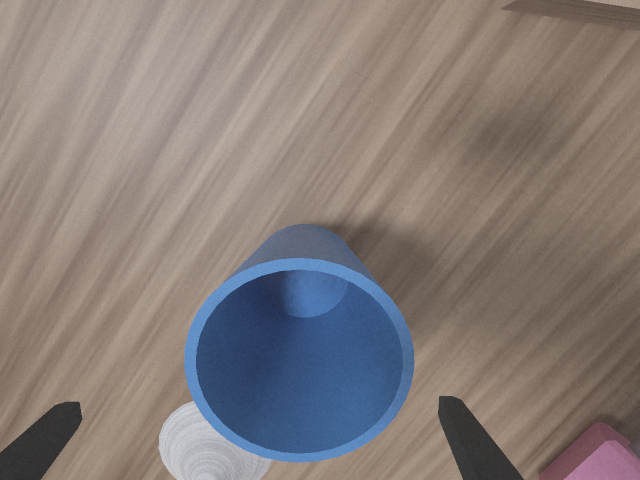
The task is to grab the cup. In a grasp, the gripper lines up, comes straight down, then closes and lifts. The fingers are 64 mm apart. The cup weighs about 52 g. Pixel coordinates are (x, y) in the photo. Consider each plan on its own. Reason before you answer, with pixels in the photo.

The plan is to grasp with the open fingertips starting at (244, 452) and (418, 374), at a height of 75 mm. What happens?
Way in: clear.
The fingers overlap it by 7 mm from their tips.
They meet a corner or a slope.
That's too steep for friction to hold.
Answer: It slips out as the fingers close.

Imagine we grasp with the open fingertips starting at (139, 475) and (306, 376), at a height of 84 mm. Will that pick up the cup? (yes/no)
Way in: clear.
Between the pads: nothing. They close 2 mm short of it.
Answer: no
